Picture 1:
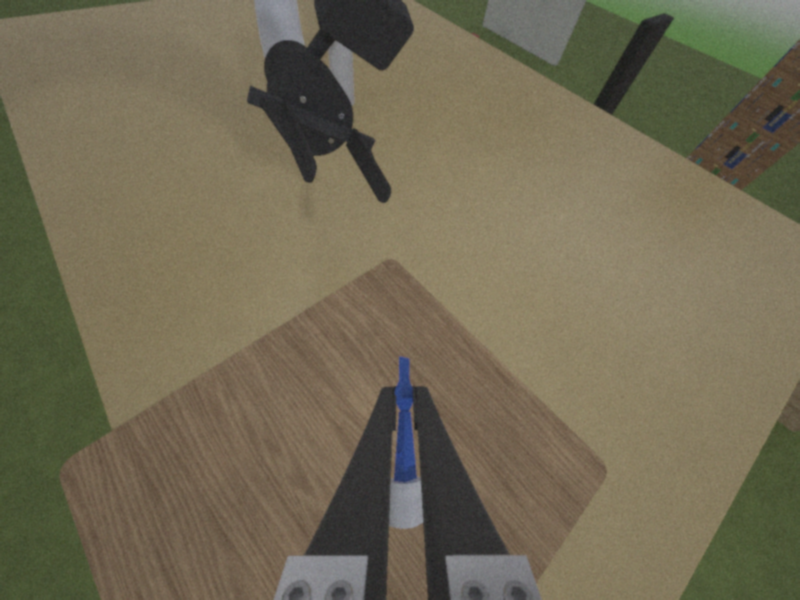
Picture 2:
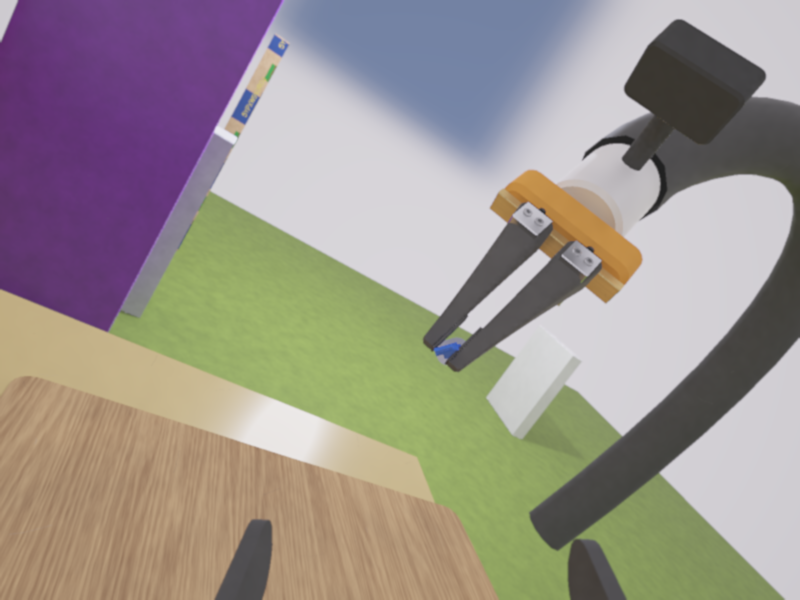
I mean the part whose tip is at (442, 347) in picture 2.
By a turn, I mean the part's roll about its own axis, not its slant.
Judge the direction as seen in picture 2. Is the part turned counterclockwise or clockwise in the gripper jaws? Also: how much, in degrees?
clockwise, 32 degrees

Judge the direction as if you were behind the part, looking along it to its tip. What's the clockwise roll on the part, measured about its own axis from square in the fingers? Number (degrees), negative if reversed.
-32

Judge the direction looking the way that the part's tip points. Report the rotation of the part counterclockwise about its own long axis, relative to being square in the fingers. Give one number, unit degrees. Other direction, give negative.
+32
